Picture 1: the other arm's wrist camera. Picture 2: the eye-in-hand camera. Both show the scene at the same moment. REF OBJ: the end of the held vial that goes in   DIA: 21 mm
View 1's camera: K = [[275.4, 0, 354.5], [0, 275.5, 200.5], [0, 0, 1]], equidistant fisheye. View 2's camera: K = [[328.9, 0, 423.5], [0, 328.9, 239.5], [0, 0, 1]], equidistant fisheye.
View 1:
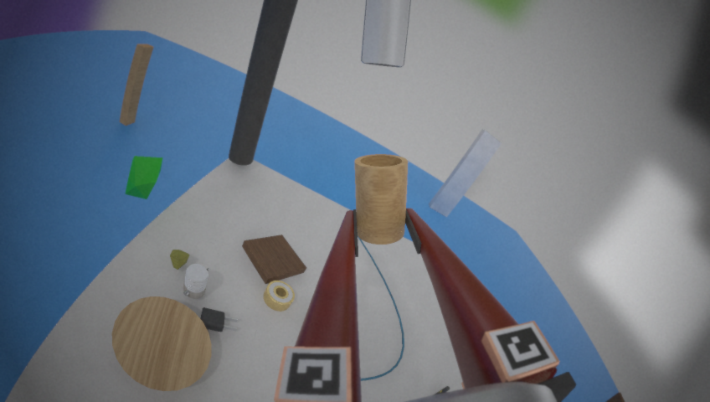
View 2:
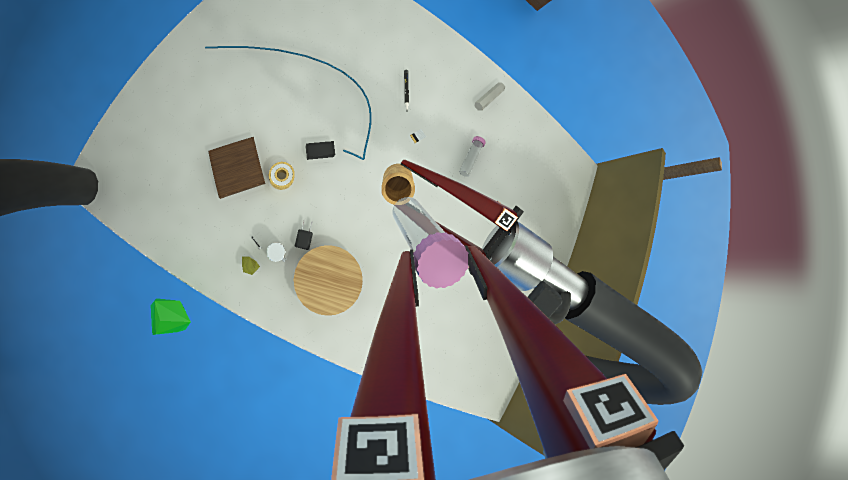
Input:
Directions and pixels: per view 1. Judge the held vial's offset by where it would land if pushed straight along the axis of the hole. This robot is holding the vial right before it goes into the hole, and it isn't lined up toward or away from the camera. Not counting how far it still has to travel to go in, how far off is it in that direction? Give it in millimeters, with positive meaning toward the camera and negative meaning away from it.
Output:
+7 mm

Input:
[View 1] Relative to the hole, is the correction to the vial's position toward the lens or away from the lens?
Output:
Away from the lens
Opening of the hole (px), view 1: (381, 160)
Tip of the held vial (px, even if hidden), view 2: (406, 211)
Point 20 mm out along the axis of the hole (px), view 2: (398, 195)
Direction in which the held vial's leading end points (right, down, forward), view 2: [-0.26, -0.38, 0.89]
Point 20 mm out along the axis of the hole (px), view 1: (381, 123)
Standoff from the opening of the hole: 0.050 m
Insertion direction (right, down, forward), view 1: [0.03, 0.92, 0.40]
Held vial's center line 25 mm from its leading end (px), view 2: (415, 222)

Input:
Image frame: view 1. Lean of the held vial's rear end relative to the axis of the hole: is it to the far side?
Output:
No

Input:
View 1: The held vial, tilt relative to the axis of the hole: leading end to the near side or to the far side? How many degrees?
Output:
Far side, 8°
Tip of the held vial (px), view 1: (382, 64)

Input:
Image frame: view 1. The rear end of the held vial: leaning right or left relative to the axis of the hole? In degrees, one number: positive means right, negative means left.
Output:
7

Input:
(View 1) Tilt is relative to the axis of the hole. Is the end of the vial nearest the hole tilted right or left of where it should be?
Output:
left
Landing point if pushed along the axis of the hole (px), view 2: (404, 192)
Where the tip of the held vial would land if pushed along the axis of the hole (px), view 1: (383, 163)
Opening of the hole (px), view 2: (398, 189)

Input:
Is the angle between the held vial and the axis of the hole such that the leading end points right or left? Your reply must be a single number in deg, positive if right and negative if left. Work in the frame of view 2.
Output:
-10
